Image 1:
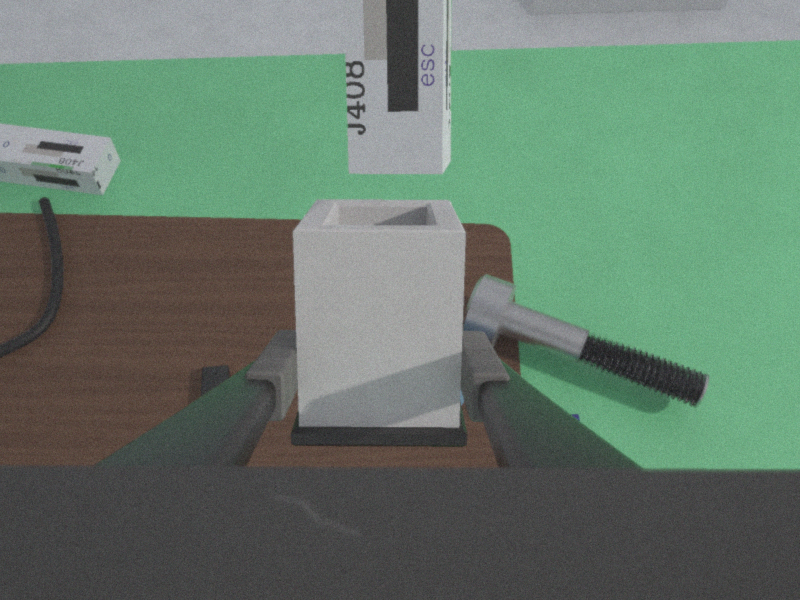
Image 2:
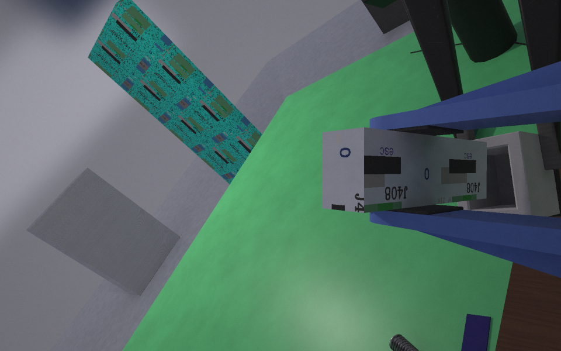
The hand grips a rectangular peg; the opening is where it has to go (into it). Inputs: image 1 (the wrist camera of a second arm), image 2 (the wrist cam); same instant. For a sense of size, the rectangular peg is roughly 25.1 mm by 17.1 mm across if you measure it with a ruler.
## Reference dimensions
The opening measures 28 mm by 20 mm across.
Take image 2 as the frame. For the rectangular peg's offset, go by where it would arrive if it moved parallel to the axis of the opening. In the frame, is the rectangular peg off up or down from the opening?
up

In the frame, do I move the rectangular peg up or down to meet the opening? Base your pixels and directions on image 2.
down

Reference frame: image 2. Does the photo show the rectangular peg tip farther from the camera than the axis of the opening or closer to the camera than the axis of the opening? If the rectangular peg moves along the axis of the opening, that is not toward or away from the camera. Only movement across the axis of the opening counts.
Farther

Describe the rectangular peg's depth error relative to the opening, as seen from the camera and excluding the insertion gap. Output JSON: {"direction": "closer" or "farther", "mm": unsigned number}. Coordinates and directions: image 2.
{"direction": "farther", "mm": 5}

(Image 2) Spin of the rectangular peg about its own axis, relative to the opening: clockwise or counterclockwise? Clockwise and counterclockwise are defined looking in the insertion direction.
Clockwise

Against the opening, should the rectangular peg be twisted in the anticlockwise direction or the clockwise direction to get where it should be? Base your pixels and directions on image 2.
anticlockwise

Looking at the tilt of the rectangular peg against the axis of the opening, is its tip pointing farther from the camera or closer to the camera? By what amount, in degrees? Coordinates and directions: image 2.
1° farther
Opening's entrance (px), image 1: (381, 212)
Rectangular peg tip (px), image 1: (403, 167)
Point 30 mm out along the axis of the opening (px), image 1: (381, 60)
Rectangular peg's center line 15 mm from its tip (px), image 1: (402, 87)
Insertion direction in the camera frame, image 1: [-0.01, 0.96, 0.27]
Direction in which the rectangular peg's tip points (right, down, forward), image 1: [0.01, 0.96, 0.27]
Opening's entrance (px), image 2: (487, 179)
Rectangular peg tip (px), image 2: (466, 170)
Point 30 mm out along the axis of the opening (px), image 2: (456, 180)
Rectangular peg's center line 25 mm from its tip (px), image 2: (440, 170)
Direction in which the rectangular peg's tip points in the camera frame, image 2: [0.78, -0.01, 0.63]
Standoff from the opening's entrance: 10 mm
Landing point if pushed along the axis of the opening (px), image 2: (476, 170)
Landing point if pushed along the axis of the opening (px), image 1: (402, 216)
